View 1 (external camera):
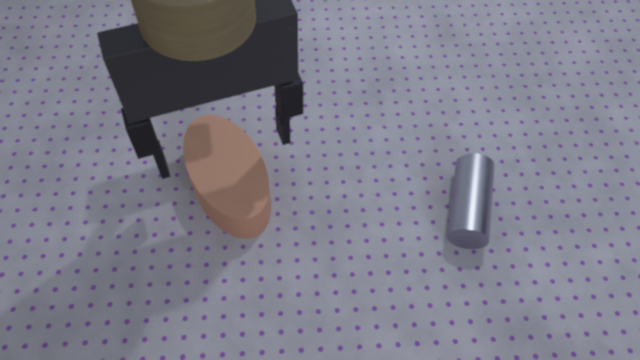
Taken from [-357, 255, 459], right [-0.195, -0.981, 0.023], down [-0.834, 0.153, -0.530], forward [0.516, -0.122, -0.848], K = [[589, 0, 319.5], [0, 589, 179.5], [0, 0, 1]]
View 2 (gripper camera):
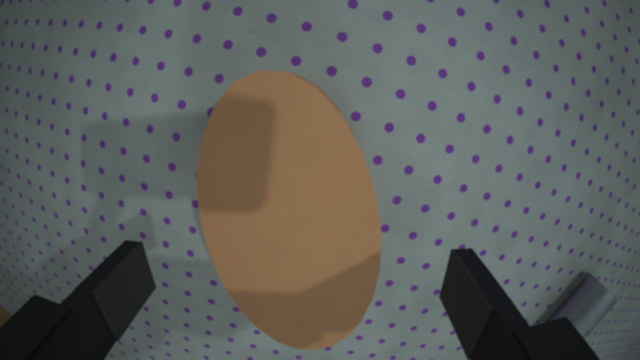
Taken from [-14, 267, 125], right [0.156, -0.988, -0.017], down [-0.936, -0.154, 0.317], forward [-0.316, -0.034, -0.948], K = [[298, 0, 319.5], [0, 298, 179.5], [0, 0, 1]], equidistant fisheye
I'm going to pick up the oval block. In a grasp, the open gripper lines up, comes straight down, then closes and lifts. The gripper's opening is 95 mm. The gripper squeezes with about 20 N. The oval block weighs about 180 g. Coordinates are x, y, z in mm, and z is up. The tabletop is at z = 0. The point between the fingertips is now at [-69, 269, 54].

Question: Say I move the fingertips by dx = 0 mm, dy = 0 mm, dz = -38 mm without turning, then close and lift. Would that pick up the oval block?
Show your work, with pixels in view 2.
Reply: Open fingertips: [190, 216] and [413, 219]
Their height above the table: 16 mm
Way in: clear.
The fingers overlap it by 20 mm from their tips.
Width at the pads: 63 mm
Once gripped, the pads press on it head-on.
Weight: about 180 g
Center of mass: [295, 220], 1 mm horizontally from the middle of where it's gripped
The pads can hold that.
Answer: Yes

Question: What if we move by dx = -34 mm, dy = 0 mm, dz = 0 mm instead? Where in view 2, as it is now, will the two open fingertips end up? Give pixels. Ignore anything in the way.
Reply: [163, 332] and [410, 345]
